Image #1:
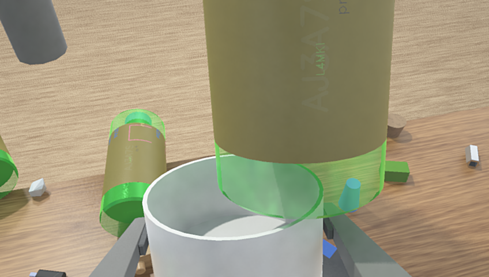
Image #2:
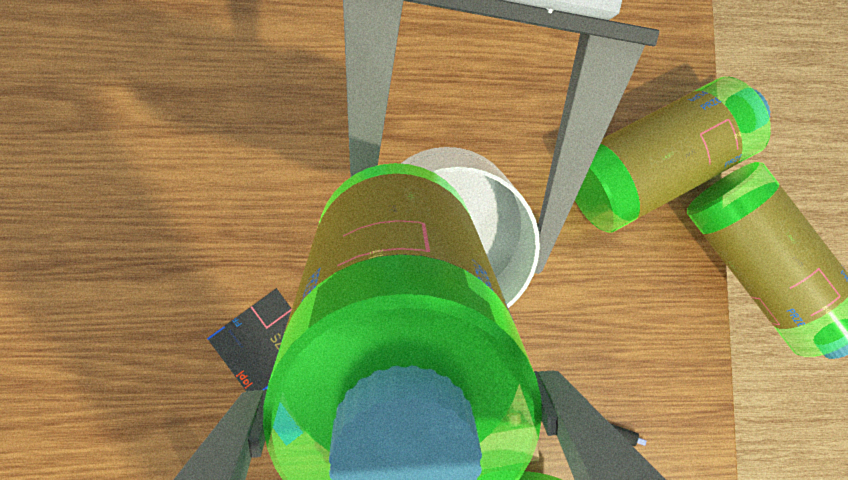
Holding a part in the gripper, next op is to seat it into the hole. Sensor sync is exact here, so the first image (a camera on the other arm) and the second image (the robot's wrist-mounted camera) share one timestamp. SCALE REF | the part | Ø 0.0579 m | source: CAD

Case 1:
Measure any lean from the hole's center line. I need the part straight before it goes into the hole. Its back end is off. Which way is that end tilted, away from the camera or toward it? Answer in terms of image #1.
Away from the camera.
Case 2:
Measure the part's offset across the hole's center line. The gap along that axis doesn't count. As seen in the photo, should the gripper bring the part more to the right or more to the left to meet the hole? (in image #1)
It should bring it more to the left.
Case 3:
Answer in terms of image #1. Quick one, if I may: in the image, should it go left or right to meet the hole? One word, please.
left
